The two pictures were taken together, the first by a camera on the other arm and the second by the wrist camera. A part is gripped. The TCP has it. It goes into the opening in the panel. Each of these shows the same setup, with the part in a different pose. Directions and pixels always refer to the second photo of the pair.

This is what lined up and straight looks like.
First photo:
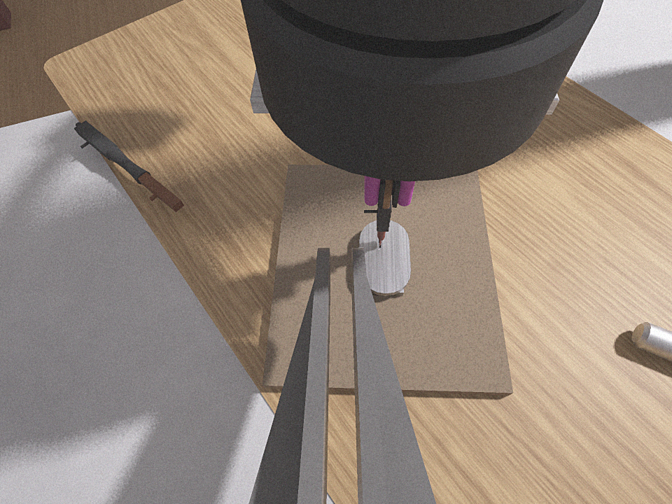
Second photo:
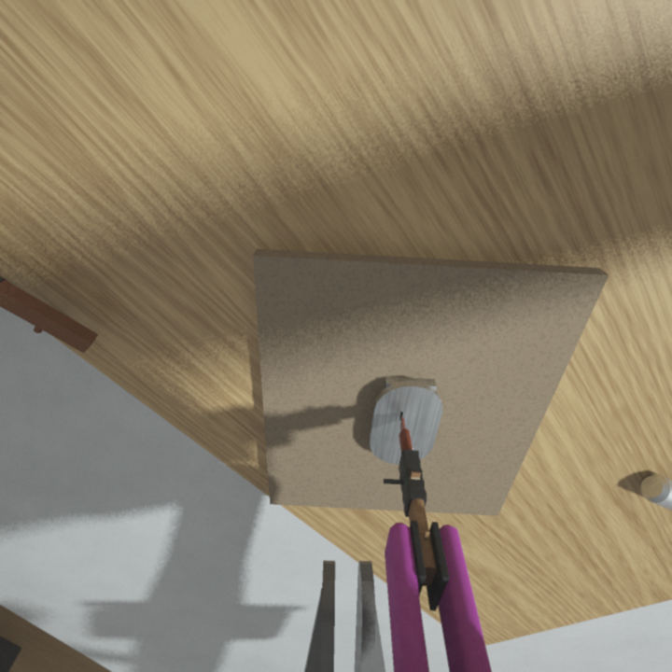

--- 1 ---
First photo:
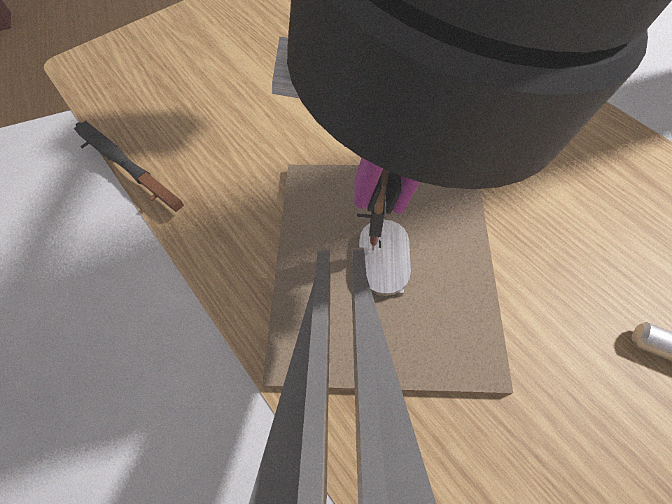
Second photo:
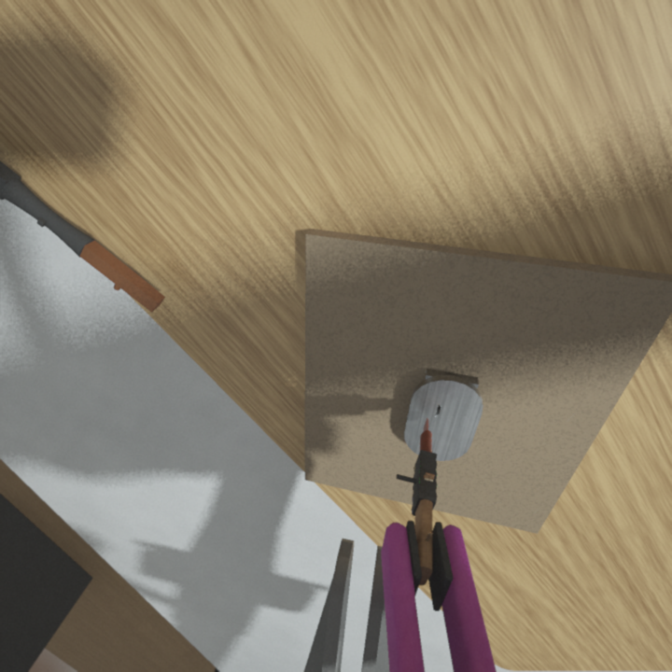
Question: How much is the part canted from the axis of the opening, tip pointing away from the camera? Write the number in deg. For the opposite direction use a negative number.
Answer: 0.1
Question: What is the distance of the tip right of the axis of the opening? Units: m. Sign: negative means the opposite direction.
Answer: -0.004
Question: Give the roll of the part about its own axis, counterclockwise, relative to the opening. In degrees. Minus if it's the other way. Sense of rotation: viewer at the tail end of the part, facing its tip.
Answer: -4.6
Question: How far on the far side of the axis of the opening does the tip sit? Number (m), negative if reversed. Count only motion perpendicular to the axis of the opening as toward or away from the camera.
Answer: 0.003
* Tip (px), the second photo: (426, 422)

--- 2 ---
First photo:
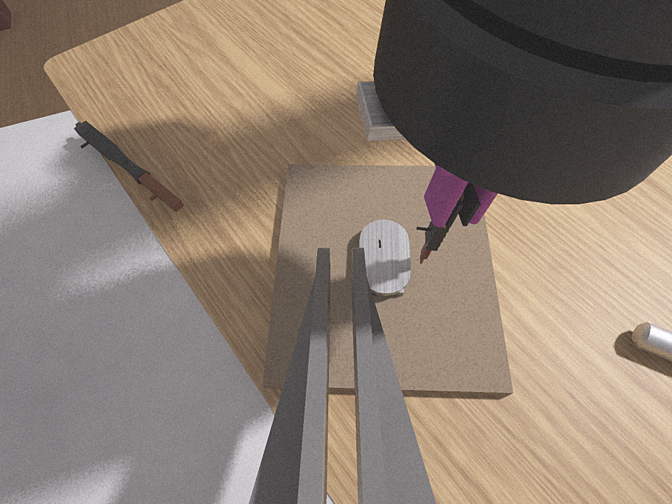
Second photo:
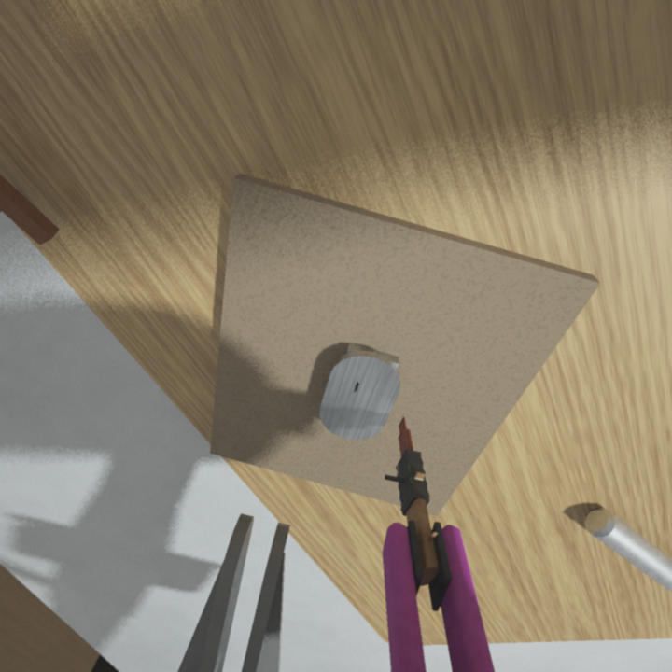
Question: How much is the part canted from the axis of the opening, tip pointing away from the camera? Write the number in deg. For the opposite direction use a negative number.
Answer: 0.5
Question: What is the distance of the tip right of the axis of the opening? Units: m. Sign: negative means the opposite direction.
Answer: 0.017
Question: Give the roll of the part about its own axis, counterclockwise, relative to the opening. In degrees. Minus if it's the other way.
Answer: -2.9
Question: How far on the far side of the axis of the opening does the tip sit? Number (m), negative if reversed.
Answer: 0.014
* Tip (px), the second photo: (402, 420)

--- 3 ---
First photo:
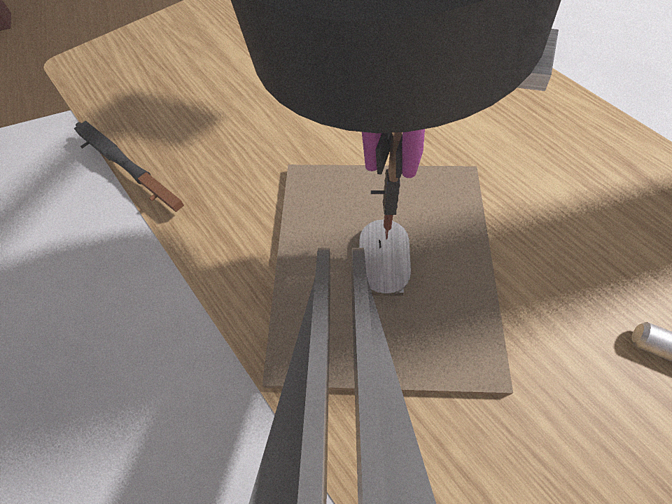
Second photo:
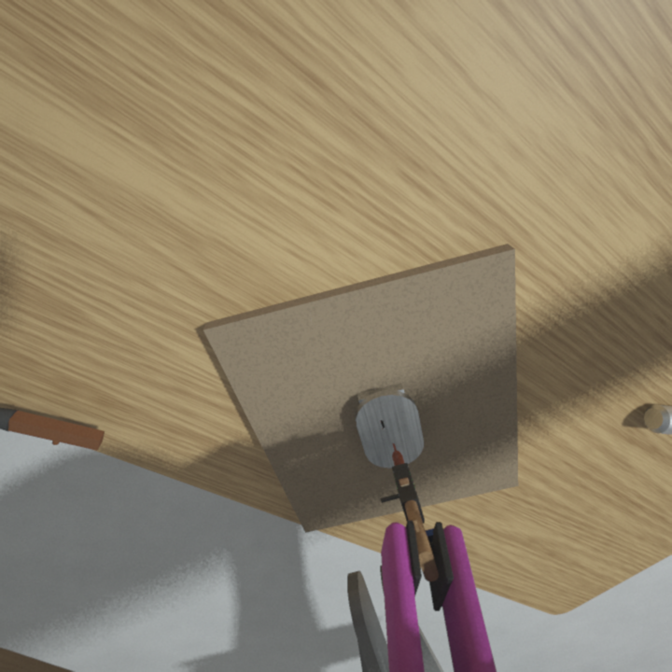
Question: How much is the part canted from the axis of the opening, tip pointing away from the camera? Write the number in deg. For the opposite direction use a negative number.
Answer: 15.3
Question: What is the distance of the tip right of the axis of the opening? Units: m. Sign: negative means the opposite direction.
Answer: 0.002
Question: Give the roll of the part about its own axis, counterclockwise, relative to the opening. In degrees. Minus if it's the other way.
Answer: 2.4
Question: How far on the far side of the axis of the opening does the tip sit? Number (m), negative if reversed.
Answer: 0.002
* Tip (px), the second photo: (394, 447)

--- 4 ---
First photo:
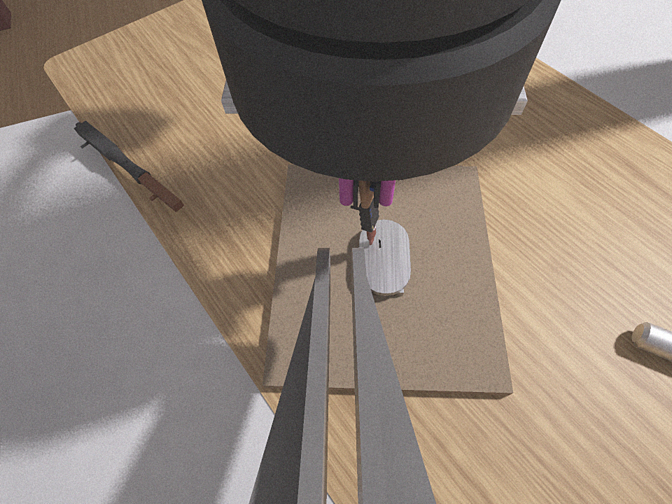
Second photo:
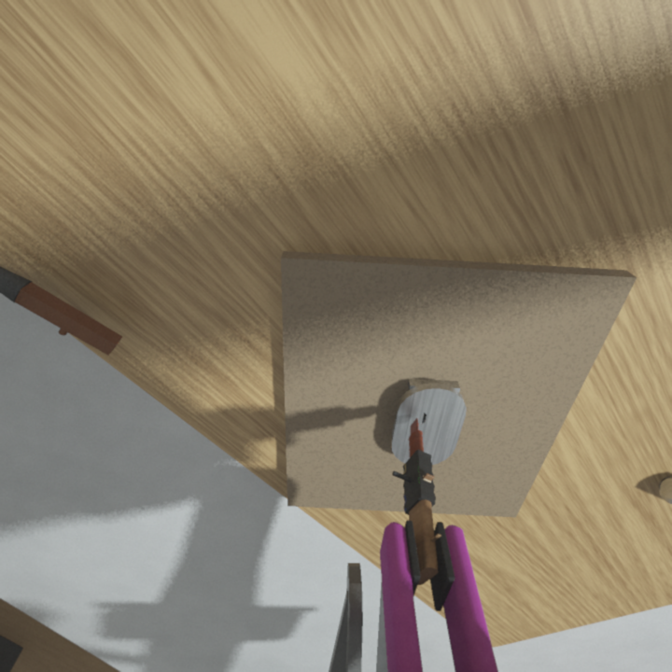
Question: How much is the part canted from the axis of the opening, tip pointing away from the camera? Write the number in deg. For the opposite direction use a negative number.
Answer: 1.9
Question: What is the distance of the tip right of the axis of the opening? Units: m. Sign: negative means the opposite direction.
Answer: -0.004
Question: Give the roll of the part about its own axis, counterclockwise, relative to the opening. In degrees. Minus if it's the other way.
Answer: -21.4
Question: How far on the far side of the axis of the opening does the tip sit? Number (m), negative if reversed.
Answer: -0.001
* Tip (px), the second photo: (414, 421)
